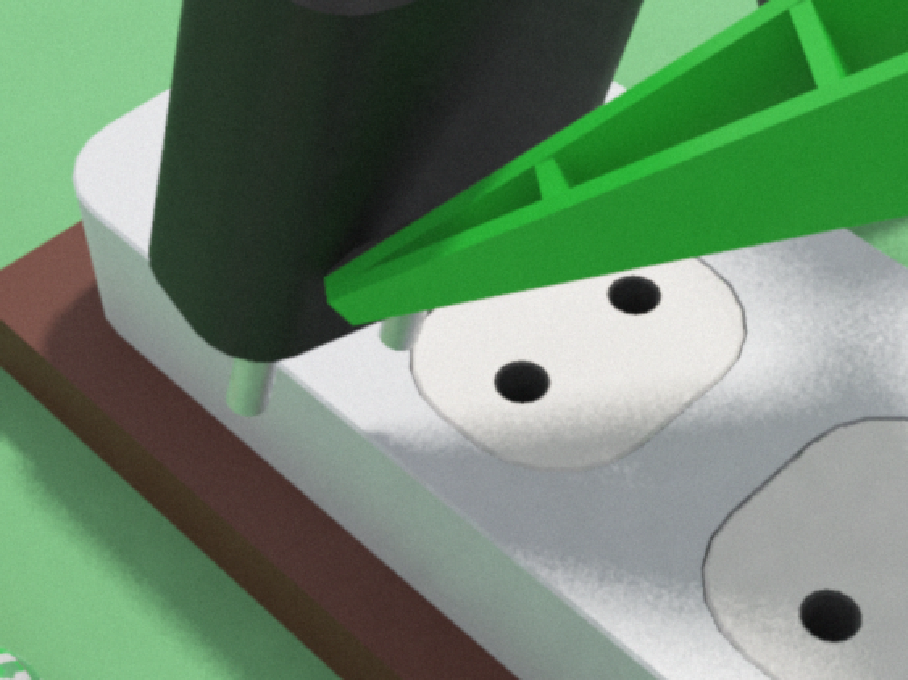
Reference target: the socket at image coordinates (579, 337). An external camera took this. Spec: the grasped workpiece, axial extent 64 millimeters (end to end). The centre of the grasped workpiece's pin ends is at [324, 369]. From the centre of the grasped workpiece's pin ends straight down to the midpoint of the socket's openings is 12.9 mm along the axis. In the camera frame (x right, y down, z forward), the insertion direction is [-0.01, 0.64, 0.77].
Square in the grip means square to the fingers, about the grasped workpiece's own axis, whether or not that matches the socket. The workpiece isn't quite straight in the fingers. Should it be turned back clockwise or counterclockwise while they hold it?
It should be turned back clockwise, 28 degrees.
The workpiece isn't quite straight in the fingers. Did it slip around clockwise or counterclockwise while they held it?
It slipped around counterclockwise, 28 degrees.
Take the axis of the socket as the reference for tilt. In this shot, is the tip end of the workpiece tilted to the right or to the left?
It's tilted to the left.
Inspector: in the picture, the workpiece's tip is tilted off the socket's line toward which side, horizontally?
Left
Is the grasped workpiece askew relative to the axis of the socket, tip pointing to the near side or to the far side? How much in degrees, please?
far side, 2°
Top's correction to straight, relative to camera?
2° away from the camera.
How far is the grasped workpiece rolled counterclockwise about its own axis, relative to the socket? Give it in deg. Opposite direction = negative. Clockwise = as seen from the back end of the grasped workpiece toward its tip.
-8
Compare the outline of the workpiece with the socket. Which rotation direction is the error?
Clockwise
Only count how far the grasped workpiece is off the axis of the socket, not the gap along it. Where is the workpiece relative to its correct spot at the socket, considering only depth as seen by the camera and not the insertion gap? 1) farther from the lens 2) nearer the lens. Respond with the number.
2
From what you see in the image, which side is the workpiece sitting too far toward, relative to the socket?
The left
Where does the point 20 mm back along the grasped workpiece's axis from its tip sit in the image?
[358, 241]
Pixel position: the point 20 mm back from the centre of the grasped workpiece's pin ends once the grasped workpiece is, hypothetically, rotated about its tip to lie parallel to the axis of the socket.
[309, 234]
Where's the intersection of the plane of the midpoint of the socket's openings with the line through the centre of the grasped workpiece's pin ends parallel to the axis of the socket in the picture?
[332, 445]
